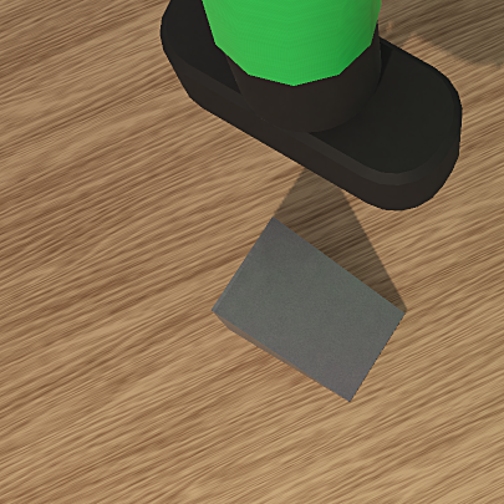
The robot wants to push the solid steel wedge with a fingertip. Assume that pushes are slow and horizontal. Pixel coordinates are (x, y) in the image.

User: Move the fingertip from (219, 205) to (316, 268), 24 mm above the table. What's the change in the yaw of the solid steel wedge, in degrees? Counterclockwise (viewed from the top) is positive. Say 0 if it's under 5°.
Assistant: -37

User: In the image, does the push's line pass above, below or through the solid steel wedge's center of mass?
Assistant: Above it

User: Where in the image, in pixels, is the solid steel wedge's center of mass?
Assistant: (295, 304)
